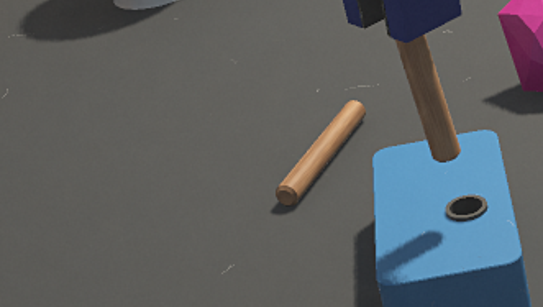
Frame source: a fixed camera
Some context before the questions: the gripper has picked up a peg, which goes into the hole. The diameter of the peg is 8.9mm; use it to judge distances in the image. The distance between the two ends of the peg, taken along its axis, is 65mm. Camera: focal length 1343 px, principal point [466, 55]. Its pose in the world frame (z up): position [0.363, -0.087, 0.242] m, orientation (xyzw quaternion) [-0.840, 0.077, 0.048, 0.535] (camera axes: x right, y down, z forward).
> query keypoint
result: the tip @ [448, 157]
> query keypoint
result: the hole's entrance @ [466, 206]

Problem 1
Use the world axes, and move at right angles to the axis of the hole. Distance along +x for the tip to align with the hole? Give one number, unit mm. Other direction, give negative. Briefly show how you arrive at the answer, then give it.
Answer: Move right ≈ 2.6 mm, along [1.00, 0.02, 0.00]
Move to the far side ≈ 2.1 mm, along [-0.02, 1.00, 0.00]
x: 2.6 × 1.0 + 2.1 × -0.02 = 2.6 mm
Answer: 2.6
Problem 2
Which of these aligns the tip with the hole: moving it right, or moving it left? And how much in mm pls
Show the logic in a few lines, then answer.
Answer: Tip at [448, 157], hole at [466, 206]
Gap along the axis ≈ 19.2 mm
Pushed straight in, it lands at [458, 211]
Its miss has a component of 8.4 px left
Scale that way ≈ 3.25 px/mm
Offset = 8.4 / 3.25 = 2.6 mm
Answer: 2.6 mm right
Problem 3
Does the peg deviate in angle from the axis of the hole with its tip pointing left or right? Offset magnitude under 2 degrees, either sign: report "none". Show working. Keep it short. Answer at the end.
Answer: Tip at [448, 157]
30 mm back along its center line: [419, 66]
If it were straight, that would be at [430, 69]
The difference has a component of 10.8 px left
At about 3.41 px/mm, that's 10.8 / 3.41 = 3.2 mm
Its upper end leans asin(3.2 / 30) = 6° that way, so its tip points right
Answer: right
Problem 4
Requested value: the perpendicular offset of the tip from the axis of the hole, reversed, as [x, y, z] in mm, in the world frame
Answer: [2.5, 2.2, 0.0]
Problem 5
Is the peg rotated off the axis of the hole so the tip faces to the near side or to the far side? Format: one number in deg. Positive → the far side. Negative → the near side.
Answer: -8
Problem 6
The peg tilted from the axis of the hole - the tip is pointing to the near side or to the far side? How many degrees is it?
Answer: 8 degrees to the near side
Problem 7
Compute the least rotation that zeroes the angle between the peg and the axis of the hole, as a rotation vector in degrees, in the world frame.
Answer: [8, 6, 0]
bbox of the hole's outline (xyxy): [449, 197, 482, 215]
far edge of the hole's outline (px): [464, 197]
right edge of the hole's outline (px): [482, 202]
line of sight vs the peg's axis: 69 degrees
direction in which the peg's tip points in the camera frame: [0.28, 0.91, 0.30]
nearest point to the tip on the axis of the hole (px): [455, 152]
